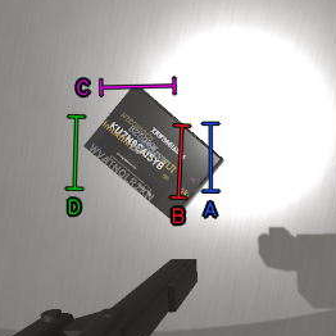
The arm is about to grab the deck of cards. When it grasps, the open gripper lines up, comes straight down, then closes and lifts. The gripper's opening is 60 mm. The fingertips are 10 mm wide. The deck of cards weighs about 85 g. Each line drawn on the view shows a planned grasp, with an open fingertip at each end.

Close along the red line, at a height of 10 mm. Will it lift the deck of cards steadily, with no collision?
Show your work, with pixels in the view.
Open fingertips: (178, 197) and (181, 125)
Way in: a finger hits the deck of cards at (181, 201).
Answer: No
